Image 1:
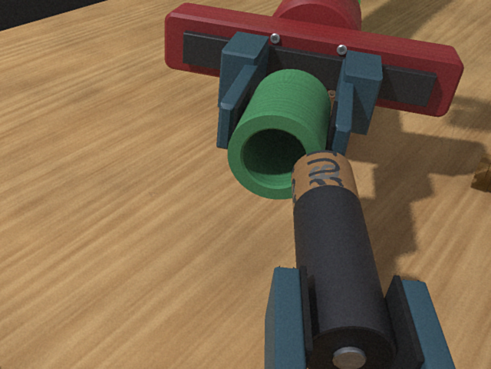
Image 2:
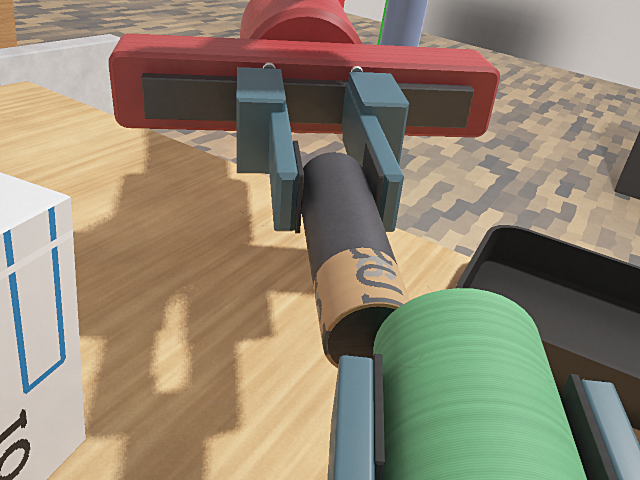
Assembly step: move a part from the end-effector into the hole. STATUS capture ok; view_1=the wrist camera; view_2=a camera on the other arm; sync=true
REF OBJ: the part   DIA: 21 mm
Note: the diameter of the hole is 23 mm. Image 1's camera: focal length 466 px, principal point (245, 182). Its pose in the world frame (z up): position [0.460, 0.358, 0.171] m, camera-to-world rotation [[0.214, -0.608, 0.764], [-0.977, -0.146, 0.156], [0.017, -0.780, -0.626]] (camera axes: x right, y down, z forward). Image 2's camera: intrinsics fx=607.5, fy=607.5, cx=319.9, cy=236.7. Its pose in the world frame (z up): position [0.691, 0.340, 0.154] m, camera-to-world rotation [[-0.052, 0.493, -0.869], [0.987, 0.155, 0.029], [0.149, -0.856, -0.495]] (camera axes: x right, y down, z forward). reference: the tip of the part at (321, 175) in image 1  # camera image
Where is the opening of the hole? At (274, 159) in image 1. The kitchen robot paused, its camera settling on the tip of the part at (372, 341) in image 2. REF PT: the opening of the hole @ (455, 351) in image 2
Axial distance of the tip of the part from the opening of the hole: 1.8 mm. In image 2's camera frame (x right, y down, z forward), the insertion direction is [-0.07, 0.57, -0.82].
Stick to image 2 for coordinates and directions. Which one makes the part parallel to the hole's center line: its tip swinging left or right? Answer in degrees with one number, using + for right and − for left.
-10
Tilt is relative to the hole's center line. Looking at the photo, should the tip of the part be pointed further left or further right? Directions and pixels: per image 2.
It should be pointed further left.
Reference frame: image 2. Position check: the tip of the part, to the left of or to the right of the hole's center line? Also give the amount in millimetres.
17.0 mm left
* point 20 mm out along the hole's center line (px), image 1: (263, 191)
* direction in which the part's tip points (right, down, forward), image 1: [0.05, -0.58, 0.81]
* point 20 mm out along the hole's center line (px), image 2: (445, 289)
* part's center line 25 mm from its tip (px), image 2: (354, 270)
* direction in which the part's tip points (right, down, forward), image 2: [0.11, 0.55, -0.83]
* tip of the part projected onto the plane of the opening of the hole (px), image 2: (372, 347)
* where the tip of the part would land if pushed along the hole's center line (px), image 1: (322, 172)
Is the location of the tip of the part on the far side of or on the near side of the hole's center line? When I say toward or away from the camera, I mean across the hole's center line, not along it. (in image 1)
far side
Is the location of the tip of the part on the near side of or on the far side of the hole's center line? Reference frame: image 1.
far side
